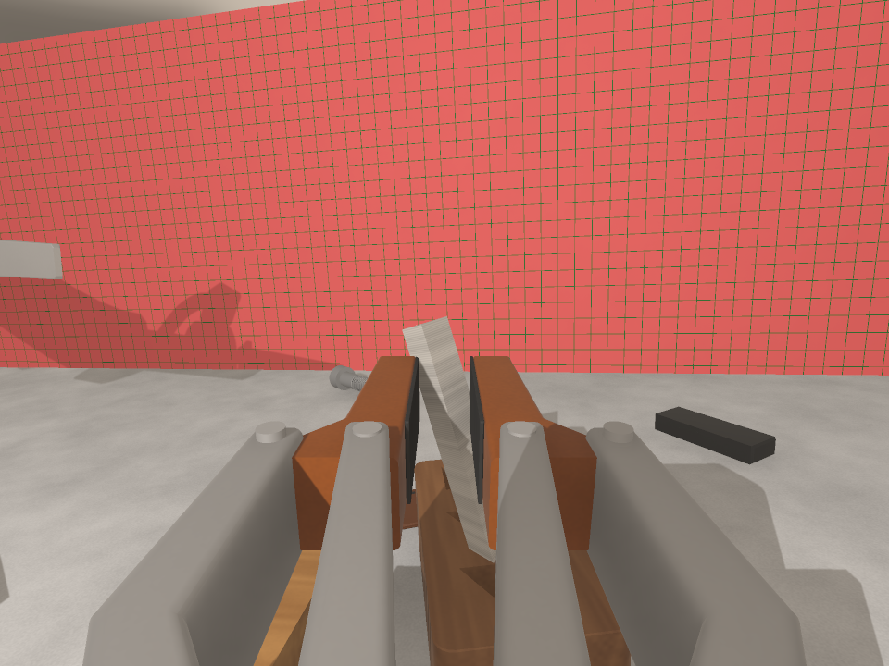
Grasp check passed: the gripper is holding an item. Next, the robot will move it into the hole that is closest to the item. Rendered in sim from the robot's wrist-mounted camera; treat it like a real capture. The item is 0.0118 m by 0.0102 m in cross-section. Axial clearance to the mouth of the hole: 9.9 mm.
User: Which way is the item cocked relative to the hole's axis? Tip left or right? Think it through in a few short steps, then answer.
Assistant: Tip at [491, 548]
50 mm back along its center line: [433, 357]
If it were straight, that would be at [486, 353]
The difference has a component of 53.8 px left
At about 4.22 px/mm, that's 53.8 / 4.22 = 12.7 mm
Its top leans asin(12.7 / 50) = 15° that way, so its tip points right
=> Right

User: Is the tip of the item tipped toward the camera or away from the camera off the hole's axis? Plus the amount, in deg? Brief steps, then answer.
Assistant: If it were straight, the item would be seen about 55° from end-on
It's seen about 63° from end-on
Its top leans 63 - 55 = 8° away from the camera, so its tip points toward the camera
=> Toward, 8°

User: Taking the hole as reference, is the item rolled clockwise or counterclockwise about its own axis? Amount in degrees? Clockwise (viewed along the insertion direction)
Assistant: Clockwise, 7°

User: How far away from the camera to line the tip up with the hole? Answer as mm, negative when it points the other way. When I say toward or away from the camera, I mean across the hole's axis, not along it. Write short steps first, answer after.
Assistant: Tip at [491, 548], hole at [487, 575]
Gap along the axis ≈ 9.9 mm
Pushed straight in, it lands at [492, 583]
Its miss has a component of 8.3 px toward the camera
Scale that way ≈ 2.65 px/mm
Offset = 8.3 / 2.65 = 3.1 mm
=> 3.1

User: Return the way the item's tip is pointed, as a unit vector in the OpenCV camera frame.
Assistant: [0.29, 0.96, 0.05]
